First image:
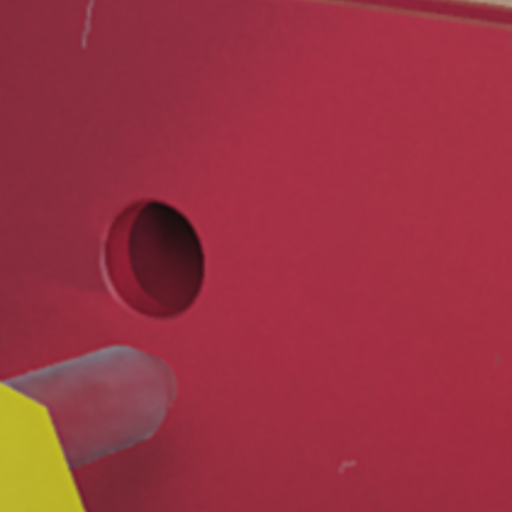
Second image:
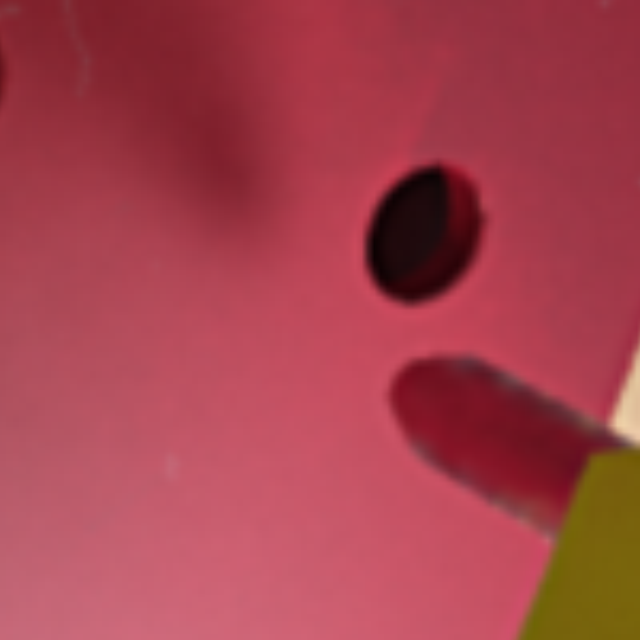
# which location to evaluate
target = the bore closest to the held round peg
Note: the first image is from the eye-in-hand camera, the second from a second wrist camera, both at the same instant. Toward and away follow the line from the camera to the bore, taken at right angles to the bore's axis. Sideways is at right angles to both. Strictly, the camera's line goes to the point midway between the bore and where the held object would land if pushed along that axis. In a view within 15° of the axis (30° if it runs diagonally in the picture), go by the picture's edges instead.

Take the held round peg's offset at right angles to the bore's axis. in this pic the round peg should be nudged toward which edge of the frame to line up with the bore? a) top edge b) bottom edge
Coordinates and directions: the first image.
a

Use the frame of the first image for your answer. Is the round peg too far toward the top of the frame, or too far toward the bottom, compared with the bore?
Too far toward the bottom

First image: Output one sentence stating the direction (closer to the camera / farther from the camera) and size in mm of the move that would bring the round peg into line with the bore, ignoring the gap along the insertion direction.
Move it 4 mm farther from the camera.
